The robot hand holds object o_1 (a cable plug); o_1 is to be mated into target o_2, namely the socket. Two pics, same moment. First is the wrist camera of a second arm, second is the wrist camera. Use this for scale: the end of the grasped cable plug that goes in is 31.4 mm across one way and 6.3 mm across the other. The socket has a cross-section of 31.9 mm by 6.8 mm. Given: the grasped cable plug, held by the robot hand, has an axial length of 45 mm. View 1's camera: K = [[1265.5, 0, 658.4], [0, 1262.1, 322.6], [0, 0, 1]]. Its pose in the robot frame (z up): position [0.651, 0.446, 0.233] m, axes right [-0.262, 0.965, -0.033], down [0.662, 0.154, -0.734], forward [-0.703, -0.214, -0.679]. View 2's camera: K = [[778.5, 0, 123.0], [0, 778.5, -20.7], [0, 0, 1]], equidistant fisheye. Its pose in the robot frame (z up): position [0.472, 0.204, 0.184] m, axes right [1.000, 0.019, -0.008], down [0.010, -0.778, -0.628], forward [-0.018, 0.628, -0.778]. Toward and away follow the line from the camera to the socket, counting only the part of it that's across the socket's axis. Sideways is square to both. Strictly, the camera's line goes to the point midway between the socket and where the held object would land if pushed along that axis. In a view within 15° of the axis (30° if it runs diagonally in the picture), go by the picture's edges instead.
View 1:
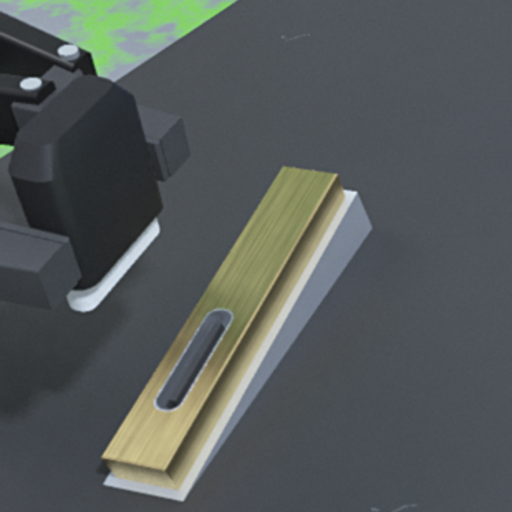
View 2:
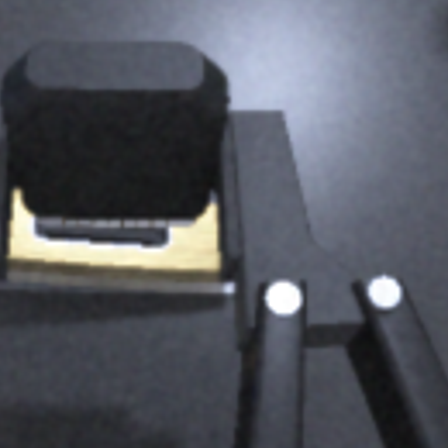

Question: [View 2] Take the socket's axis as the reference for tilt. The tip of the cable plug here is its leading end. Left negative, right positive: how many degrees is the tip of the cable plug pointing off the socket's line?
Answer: 9°

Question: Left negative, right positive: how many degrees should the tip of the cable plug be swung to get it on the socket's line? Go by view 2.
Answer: -9°

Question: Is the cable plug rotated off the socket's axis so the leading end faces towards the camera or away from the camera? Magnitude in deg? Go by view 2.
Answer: towards, 4°

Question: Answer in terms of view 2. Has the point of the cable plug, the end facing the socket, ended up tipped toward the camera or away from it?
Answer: Toward the camera

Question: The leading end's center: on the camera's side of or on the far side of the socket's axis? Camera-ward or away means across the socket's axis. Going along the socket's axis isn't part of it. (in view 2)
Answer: camera's side
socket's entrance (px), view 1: (194, 358)
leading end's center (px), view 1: (116, 266)
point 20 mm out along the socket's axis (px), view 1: (164, 308)
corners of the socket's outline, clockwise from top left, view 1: (211, 308), (235, 312), (176, 411), (151, 407)
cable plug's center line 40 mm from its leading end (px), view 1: (71, 127)
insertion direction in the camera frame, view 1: [0.07, 0.63, 0.78]
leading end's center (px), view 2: (115, 212)
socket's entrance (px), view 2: (101, 230)
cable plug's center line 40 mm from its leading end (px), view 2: (115, 84)
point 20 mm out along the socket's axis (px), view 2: (113, 198)
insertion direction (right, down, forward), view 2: [-0.14, 0.62, 0.77]
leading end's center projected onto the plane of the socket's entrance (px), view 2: (96, 264)
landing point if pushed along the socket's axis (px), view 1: (167, 350)

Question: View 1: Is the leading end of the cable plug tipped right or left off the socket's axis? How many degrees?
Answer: left, 10°

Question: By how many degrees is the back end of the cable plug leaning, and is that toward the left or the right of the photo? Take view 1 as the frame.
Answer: 10°, toward the right.

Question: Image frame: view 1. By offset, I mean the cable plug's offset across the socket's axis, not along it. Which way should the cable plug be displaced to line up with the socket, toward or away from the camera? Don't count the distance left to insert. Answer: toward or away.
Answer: toward

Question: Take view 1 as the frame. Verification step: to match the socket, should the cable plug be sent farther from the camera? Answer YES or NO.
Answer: NO
